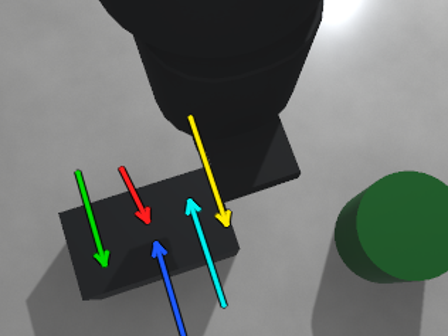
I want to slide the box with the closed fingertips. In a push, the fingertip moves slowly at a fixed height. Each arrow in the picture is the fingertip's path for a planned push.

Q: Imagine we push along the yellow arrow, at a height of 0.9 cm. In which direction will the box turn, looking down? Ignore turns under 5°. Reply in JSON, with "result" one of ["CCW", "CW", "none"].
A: {"result": "CW"}
